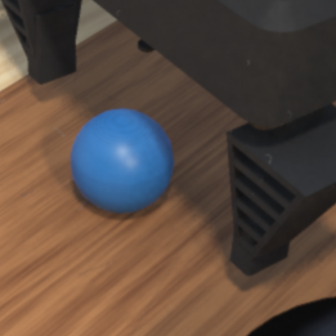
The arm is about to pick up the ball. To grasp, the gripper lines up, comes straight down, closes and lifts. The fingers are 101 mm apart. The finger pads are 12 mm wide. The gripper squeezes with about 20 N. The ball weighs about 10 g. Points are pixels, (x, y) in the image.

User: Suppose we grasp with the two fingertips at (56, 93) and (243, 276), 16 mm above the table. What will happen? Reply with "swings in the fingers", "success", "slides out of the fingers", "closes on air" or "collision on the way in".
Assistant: success
